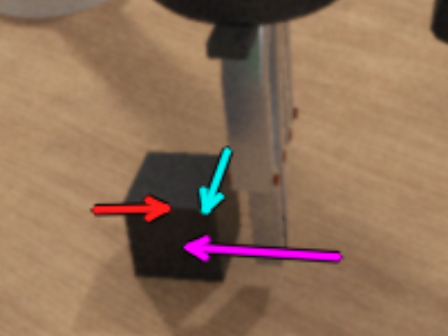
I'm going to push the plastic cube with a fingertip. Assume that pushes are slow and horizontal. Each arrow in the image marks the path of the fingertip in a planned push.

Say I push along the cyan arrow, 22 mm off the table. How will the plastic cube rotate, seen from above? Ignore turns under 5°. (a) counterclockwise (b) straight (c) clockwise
c
